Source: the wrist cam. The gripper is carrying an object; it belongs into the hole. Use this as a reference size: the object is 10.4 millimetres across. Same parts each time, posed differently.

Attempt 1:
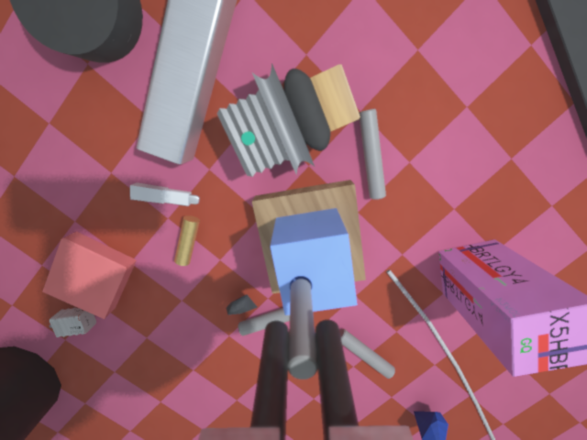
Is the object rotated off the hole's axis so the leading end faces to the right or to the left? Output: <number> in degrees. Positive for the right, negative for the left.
0
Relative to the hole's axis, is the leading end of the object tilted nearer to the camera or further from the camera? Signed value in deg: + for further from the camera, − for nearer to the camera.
0
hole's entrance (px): x=300, y=286
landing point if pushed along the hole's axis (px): x=300, y=286
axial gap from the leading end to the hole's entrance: 1.4 mm

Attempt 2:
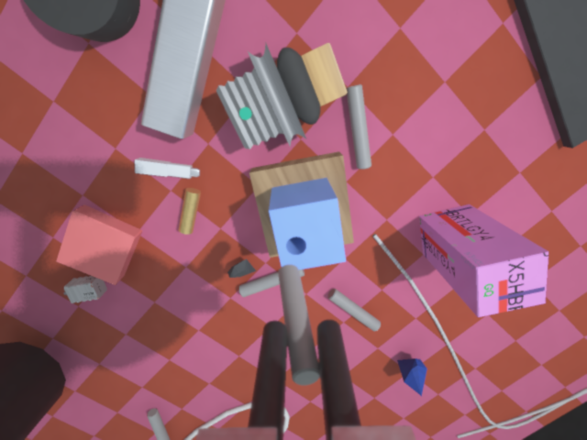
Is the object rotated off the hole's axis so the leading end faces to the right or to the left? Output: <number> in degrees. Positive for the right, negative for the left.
-6
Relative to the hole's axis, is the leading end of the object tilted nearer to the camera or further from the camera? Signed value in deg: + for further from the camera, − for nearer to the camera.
-12
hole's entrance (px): x=296, y=245
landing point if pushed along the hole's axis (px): x=287, y=244
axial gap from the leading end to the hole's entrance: 29.2 mm
